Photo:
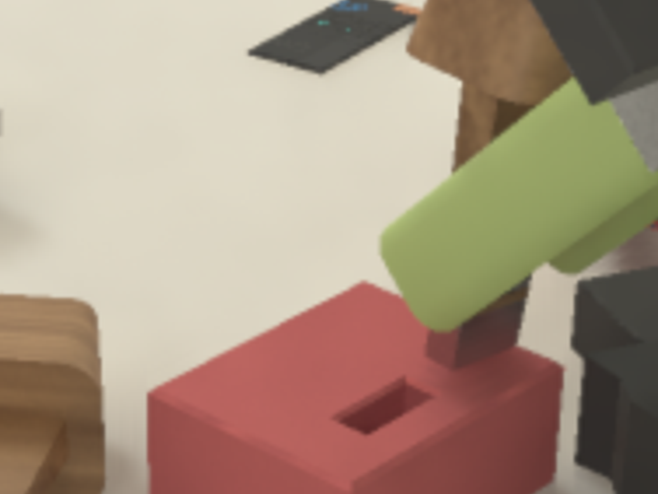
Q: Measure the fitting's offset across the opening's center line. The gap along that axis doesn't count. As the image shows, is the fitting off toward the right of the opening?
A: Yes

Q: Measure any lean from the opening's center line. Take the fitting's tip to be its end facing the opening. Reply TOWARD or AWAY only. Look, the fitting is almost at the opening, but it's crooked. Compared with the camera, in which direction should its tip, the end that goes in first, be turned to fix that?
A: AWAY

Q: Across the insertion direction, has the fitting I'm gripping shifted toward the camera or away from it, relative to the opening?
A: It has shifted away from the camera.

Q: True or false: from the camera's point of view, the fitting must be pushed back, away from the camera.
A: False

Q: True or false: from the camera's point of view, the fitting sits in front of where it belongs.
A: False

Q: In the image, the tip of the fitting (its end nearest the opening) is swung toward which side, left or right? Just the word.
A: left
